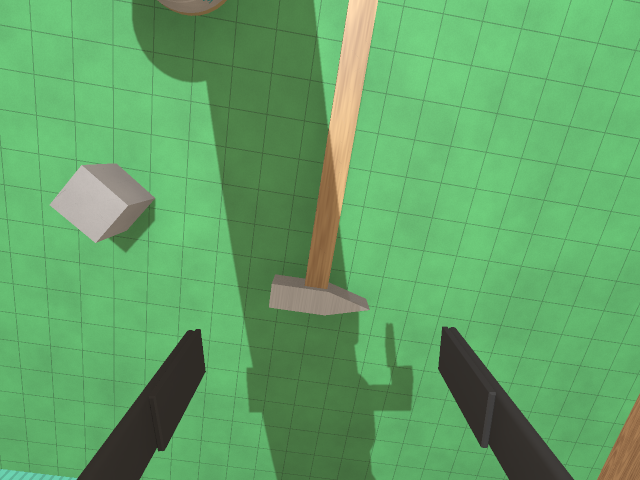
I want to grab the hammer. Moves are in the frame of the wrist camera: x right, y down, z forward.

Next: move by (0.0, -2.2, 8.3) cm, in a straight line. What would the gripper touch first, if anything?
Nothing

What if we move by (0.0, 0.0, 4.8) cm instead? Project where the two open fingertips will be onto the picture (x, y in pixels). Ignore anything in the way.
(234, 322) and (408, 320)

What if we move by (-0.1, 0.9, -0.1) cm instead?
(200, 373) and (438, 371)

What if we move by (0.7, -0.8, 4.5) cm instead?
(244, 307) and (421, 305)

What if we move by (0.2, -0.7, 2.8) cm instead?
(227, 317) and (422, 315)

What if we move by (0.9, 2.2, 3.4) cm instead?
(244, 369) and (432, 367)

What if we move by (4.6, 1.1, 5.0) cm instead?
(315, 340) and (487, 338)

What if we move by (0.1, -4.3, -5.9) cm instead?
(115, 252) and (539, 247)
